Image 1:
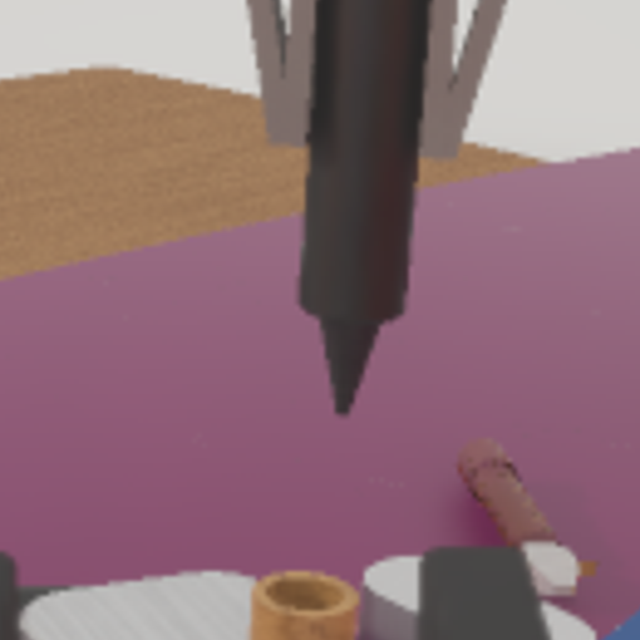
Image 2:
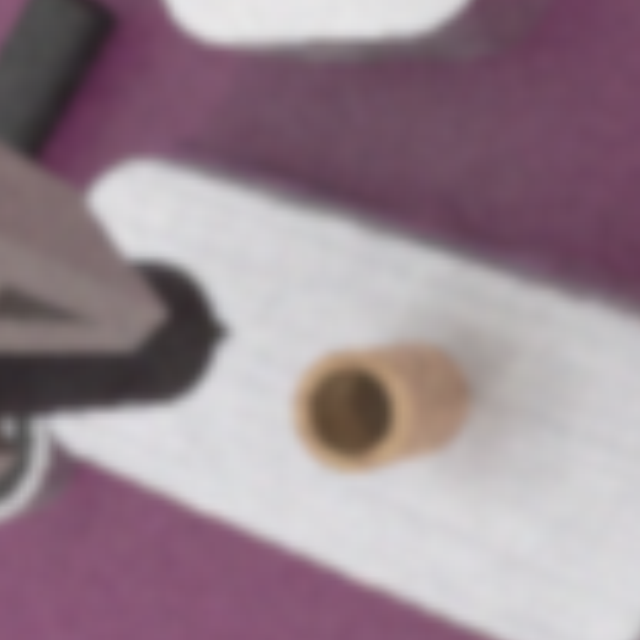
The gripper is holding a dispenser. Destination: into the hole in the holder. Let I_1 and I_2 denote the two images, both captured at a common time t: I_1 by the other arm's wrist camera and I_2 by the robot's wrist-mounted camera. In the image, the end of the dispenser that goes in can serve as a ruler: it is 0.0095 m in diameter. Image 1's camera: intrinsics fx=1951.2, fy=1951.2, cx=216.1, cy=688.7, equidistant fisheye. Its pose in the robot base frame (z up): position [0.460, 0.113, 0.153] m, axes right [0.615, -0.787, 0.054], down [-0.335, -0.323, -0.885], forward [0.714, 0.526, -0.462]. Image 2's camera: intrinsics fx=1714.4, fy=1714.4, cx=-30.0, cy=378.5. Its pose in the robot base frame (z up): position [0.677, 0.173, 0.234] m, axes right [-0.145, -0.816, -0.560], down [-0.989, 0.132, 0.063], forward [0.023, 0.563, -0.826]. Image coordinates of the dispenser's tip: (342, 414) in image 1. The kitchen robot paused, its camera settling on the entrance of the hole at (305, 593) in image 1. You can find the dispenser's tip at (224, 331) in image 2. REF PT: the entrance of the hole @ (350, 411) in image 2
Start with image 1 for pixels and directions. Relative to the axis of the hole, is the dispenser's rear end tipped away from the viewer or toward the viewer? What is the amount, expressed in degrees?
away, 2 degrees
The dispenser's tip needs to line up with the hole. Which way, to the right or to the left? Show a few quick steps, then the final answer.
Tip at (342, 414), hole at (305, 593)
Gap along the axis ≈ 23.4 mm
Pushed straight in, it lands at (329, 563)
Its miss has a component of 21.9 px to the right
Scale that way ≈ 6.89 px/mm
Offset = 21.9 / 6.89 = 3.2 mm
Answer: left
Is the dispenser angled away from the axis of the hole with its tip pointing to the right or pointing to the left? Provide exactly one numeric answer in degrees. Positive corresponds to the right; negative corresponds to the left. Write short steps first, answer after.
Tip at (342, 414)
50 mm back along its center line: (370, 67)
If it were straight, that would be at (370, 69)
The difference has a component of 0.2 px to the right
At about 7.39 px/mm, that's 0.2 / 7.39 = 0.0 mm
Its rear end leans asin(0.0 / 50) = 0° that way
Answer: 0
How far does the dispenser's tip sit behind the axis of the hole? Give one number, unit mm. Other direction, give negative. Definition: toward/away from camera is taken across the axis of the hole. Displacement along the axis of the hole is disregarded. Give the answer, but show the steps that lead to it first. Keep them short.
Image 1: tip at (342, 414), hole at (305, 593)
Image 2: tip at (224, 331), hole at (350, 411)
Let g be the gap along the axis, d the offset away from image 1's camera, and s the offset to the right in image 1
s ≈ 3.2 mm
In image 1 it looks 26.0 mm out along the axis: 0.91 g + 0.42 d = 26.0
In image 2 it looks -11.6 mm across the axis (down is positive): -0.87 d - 0.49 s = -11.6
Solving: g = 23.2 mm, d = 11.5 mm
Answer: 11.5
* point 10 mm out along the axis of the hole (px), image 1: (310, 529)
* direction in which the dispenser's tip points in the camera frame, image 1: [-0.06, 0.90, 0.43]
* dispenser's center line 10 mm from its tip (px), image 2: (181, 332)
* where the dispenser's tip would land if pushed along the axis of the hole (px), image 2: (308, 323)
